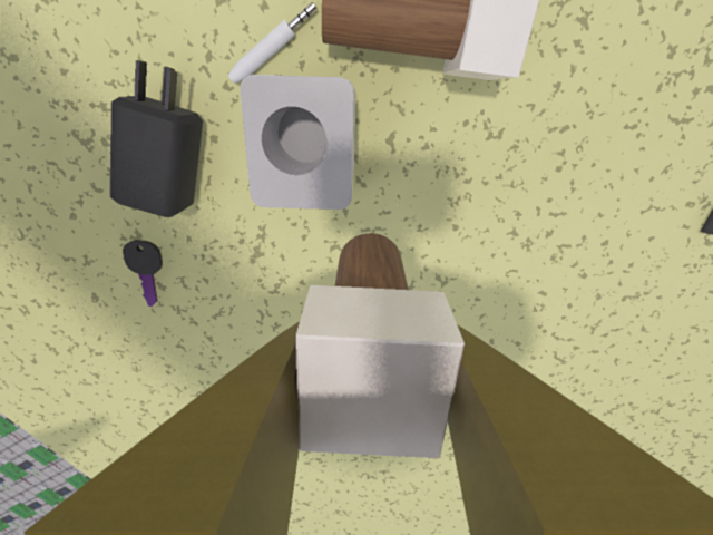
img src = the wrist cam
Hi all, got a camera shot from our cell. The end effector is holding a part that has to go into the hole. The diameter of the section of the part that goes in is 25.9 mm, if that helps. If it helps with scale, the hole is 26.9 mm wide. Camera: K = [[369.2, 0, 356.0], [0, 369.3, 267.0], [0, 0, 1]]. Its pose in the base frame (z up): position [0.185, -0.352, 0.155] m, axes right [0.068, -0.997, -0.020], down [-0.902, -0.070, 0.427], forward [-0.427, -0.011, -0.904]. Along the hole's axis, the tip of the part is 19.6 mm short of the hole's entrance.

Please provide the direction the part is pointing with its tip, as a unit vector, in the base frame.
[0.00, 0.00, -1.00]
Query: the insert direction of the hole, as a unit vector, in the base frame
[0.00, 0.00, -1.00]
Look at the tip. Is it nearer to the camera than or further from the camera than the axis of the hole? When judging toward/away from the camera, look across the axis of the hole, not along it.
further
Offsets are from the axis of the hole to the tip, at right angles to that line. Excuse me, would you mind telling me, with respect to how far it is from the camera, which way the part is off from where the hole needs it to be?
Too far from the camera
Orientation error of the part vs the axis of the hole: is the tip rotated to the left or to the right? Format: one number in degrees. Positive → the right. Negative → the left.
0
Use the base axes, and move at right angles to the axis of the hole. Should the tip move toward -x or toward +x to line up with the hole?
+x
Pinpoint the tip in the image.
(370, 262)
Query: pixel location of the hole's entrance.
(294, 142)
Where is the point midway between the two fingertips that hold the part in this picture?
(371, 334)
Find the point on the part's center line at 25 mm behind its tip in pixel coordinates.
(371, 292)
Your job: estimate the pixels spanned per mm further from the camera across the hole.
2.5
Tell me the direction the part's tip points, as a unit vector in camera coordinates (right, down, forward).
[0.02, -0.43, 0.90]
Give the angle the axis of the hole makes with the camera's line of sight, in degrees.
12°
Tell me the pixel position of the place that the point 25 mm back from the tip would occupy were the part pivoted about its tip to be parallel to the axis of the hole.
(371, 292)
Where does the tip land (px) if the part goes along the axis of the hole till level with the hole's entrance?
(369, 245)
